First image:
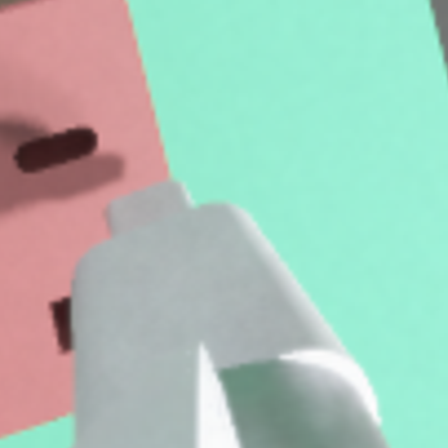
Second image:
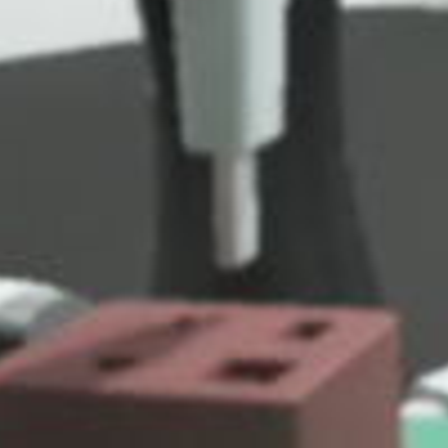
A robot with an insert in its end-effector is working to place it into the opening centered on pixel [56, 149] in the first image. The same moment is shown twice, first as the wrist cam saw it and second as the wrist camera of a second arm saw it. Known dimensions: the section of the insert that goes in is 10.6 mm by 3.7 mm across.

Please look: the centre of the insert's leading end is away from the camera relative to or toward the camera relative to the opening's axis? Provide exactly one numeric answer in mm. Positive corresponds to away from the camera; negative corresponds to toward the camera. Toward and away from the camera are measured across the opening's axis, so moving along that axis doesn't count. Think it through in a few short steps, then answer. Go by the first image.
The first image: tip at (145, 202), opening at (56, 149)
The second image: tip at (236, 258), opening at (177, 324)
Let g be the gap along the axis, d the offset away from the first image's camera, and s the offset to the right in the first image
s ≈ 8.3 mm
In the first image it looks 9.2 mm out along the axis: 0.27 g + 0.96 d - 0.07 s = 9.2
In the second image it looks 9.8 mm out along the axis: 0.97 g - 0.1 d + 0.24 s = 9.8
Solving: g = 8.8 mm, d = 7.7 mm
Answer: 7.7

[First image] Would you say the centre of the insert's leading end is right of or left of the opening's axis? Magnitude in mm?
8.3 mm right

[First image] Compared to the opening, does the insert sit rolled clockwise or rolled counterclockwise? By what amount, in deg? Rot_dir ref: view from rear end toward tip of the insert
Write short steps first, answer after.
Across its tip, its midline runs from (107, 216) to (183, 188)
Matched to the opening, that would run from (106, 214) to (184, 190)
So it's rolled about 3° counterclockwise
Answer: 3 deg counterclockwise

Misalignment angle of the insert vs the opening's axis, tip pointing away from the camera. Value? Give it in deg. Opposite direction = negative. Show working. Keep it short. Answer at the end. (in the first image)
If it were straight, the insert would be seen about 18° from end-on
It's seen about 22° from end-on
Its rear end leans 22 - 18 = 4° away from the camera, so its tip points toward the camera
Answer: -4

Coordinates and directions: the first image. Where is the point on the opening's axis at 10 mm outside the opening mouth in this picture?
(62, 171)

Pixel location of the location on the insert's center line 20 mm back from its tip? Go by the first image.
(167, 268)

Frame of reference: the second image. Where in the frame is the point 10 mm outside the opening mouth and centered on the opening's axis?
(172, 263)

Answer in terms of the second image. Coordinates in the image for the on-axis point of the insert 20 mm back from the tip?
(233, 136)

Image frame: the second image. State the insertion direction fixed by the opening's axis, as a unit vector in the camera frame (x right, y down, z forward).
[0.06, 0.97, 0.23]

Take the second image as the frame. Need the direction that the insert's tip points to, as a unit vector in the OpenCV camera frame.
[0.01, 0.96, 0.27]

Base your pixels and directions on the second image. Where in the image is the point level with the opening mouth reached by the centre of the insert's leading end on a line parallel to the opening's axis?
(240, 312)

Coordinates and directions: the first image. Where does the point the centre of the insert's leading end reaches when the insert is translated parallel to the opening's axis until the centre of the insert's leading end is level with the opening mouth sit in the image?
(136, 181)
